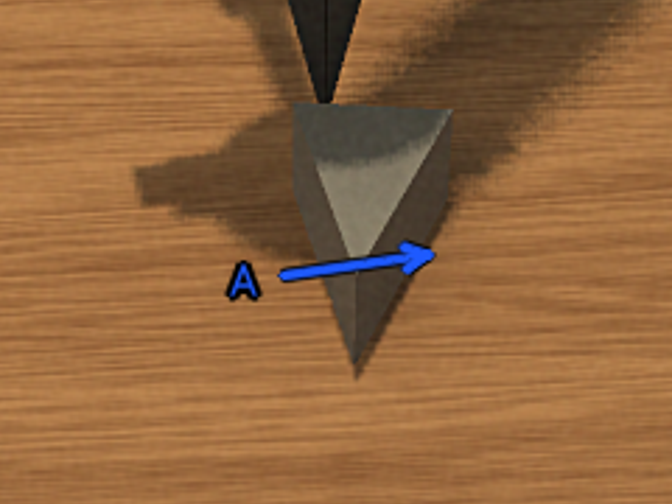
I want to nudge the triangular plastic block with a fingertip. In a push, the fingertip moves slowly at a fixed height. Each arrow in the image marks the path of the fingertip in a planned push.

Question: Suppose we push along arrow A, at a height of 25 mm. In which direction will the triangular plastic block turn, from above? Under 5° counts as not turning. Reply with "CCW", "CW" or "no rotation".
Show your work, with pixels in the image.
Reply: The push goes from (283, 275) to (427, 254).
In the image, it goes mostly right.
The center of mass is at (366, 203). Projected to the push's height, it's at (366, 188).
The push's line passes below the center of mass.
Pushing right, below the center of mass, turns it counterclockwise.
Answer: CCW
